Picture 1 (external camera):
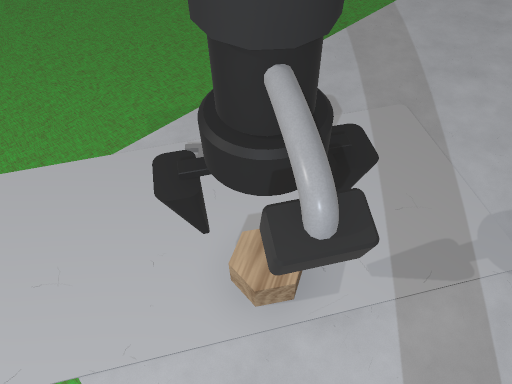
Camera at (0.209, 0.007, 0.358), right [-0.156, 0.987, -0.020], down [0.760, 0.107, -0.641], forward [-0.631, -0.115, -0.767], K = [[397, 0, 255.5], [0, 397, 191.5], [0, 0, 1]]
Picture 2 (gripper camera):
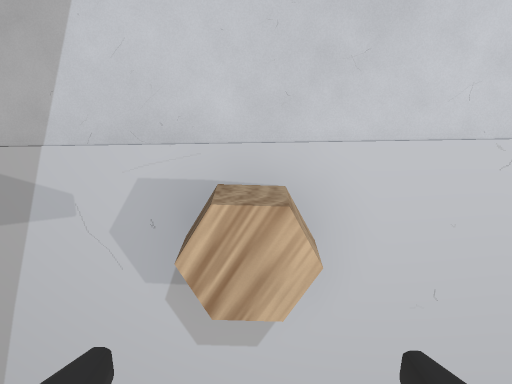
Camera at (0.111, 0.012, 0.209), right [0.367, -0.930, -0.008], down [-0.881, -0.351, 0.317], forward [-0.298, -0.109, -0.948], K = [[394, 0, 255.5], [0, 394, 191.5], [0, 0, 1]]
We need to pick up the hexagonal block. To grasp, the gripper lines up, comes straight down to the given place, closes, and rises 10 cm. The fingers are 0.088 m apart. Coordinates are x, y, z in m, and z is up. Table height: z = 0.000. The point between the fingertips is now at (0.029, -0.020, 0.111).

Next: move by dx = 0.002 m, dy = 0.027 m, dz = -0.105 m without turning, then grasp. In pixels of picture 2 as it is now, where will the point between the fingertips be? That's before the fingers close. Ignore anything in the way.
(213, 206)

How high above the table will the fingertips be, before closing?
0.006 m

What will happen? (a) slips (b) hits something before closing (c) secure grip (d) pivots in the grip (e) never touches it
b

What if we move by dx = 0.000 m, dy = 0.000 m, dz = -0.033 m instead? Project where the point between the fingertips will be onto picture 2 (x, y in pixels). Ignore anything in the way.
(257, 301)

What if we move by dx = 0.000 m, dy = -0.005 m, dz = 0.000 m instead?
(271, 368)
